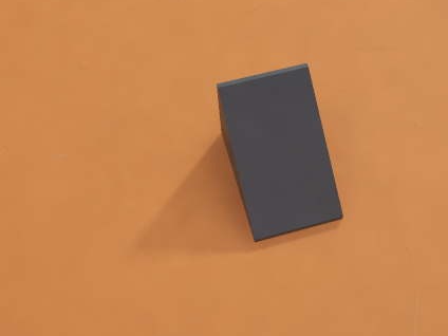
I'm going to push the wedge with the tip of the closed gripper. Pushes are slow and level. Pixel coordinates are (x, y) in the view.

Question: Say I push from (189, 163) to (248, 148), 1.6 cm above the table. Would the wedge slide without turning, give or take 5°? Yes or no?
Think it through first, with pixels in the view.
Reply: In the view, it goes mostly right.
The center of mass is at (274, 144). Projected to the push's height, it's at (275, 140).
The push's line passes through the center of mass.
Pushing right, through the center of mass, slides it with almost no turn.
Answer: Yes
